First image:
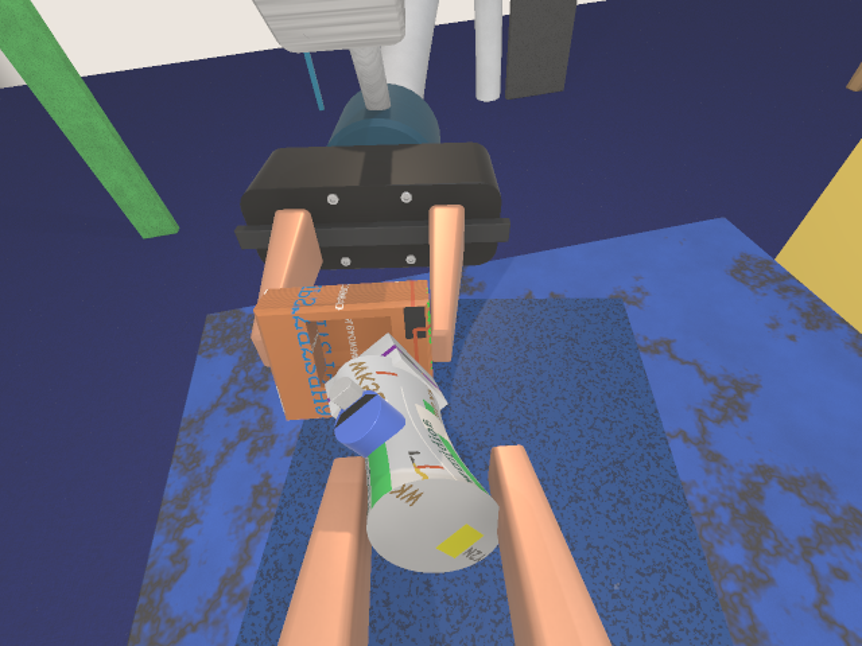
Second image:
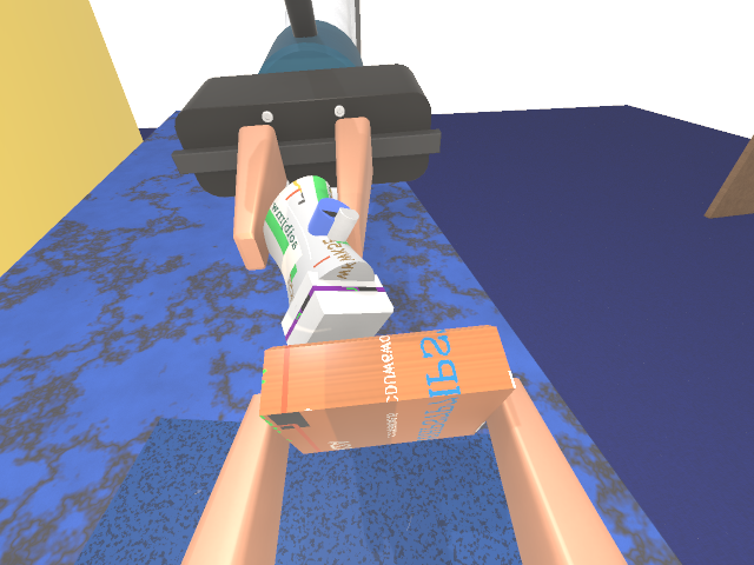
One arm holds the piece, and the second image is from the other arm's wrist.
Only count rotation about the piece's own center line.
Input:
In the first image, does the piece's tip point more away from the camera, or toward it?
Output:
Away
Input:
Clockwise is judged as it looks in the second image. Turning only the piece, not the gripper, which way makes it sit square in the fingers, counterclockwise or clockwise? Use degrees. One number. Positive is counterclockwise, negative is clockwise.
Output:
32
